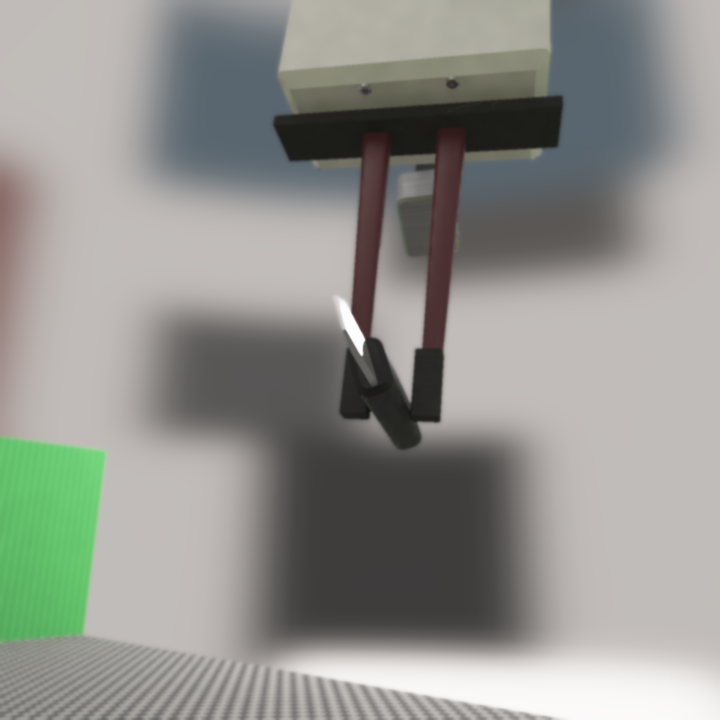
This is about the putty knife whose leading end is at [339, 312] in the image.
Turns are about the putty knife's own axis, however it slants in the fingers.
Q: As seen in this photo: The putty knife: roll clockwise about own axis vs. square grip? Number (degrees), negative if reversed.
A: -20.7
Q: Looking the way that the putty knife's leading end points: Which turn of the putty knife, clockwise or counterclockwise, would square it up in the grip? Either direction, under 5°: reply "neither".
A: counterclockwise
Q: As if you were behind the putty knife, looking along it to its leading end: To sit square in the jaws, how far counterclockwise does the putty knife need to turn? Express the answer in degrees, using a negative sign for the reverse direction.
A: 20.7
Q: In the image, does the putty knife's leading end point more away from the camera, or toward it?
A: toward
